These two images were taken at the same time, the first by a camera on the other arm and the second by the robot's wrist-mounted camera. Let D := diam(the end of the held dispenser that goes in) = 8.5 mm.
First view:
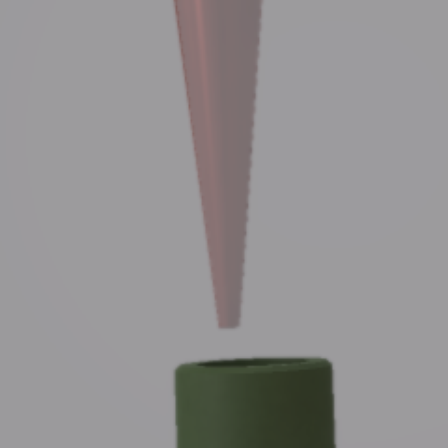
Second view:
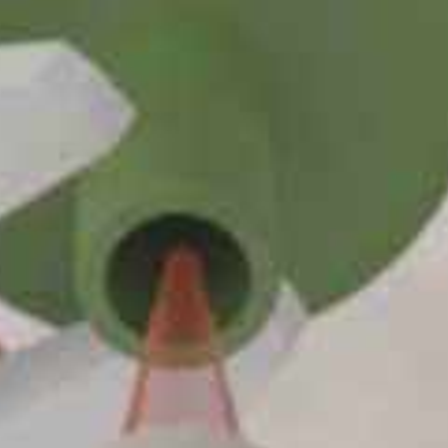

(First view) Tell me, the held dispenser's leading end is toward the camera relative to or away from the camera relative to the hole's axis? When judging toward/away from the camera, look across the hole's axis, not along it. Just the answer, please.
away
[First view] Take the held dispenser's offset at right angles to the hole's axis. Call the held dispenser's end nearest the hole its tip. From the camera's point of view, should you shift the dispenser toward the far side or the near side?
The near side
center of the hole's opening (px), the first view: (253, 362)
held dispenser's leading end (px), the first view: (229, 326)
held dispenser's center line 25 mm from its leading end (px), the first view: (218, 21)
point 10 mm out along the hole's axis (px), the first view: (249, 237)
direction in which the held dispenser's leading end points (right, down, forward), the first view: [0.04, 1.00, -0.05]
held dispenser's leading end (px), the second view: (182, 260)
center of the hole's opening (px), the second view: (178, 280)
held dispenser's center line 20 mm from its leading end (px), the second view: (182, 410)
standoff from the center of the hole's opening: 0.28 cm
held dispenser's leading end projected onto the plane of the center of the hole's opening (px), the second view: (182, 241)
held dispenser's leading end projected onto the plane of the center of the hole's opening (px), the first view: (230, 361)
